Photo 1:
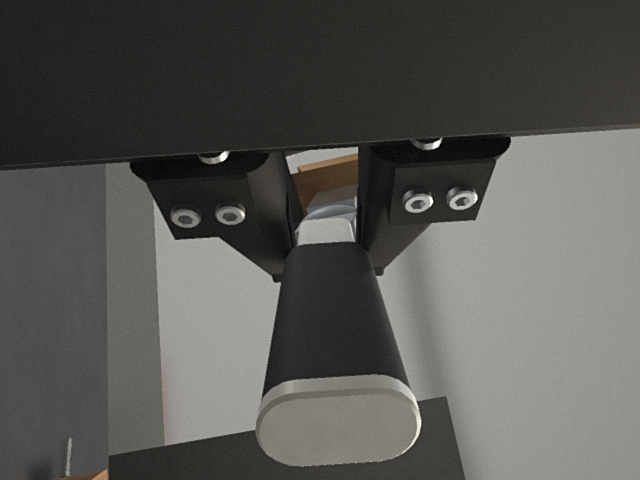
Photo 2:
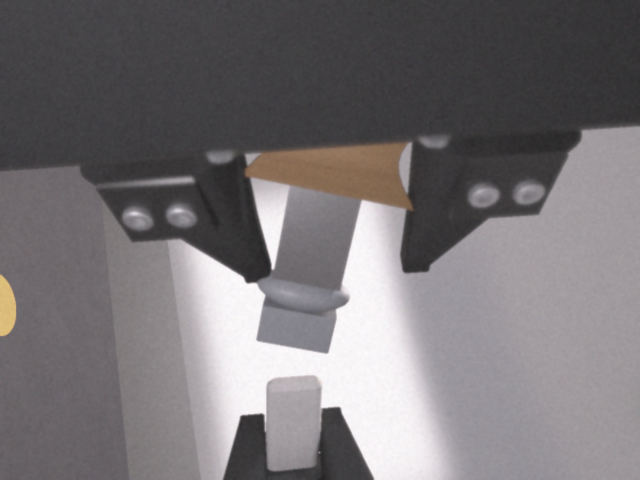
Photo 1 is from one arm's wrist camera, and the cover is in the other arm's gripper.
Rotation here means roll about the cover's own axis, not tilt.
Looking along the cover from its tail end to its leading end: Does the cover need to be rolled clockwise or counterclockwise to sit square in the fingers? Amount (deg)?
clockwise, 1°
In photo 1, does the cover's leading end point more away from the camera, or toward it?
toward
